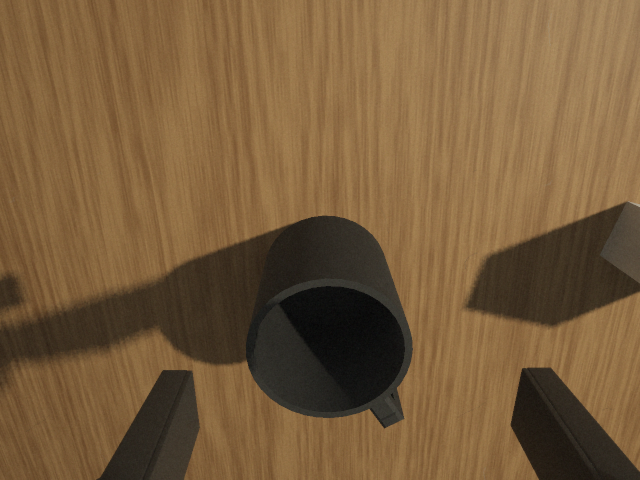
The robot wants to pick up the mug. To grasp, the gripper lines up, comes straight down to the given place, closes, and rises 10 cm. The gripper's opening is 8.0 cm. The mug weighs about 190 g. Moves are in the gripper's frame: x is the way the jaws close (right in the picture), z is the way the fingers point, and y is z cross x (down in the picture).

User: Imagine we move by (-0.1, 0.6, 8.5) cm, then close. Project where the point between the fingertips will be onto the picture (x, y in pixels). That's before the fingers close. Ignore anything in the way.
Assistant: (336, 270)

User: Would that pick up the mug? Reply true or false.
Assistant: false
